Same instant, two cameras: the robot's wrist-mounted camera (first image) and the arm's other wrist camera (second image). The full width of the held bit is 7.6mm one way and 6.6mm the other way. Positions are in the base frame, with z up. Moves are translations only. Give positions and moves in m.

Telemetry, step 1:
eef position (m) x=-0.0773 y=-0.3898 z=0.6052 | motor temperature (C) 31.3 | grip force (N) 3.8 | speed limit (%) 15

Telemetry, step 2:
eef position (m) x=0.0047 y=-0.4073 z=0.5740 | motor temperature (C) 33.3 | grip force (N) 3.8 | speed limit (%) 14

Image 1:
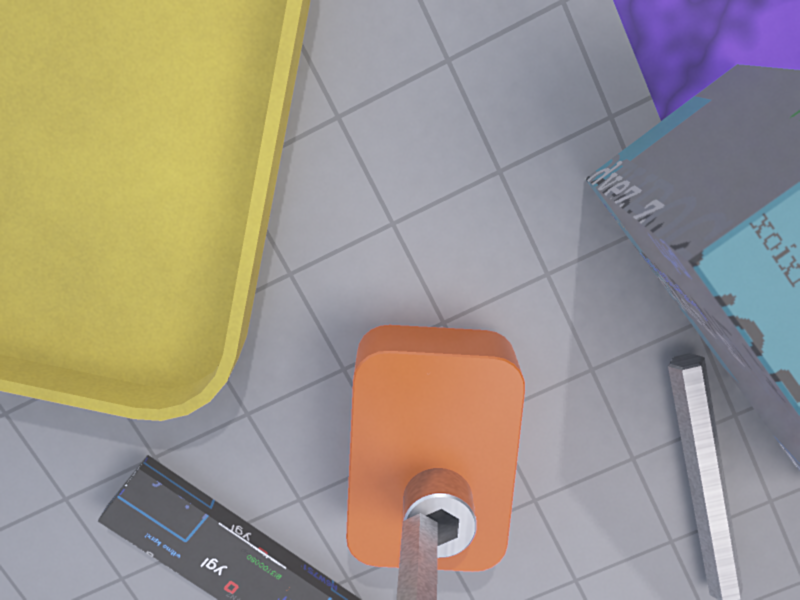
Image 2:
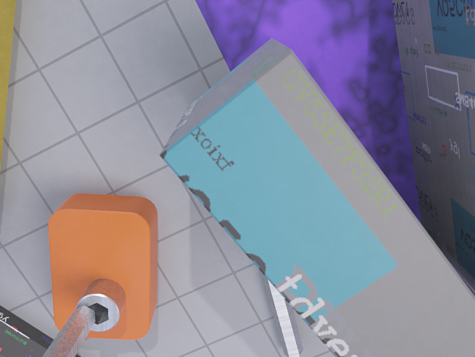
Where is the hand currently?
x=0.0047 y=-0.4073 z=0.5740
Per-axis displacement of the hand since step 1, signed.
x=0.0820 y=-0.0175 z=-0.0312
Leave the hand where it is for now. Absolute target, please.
x=0.0047 y=-0.4073 z=0.5740
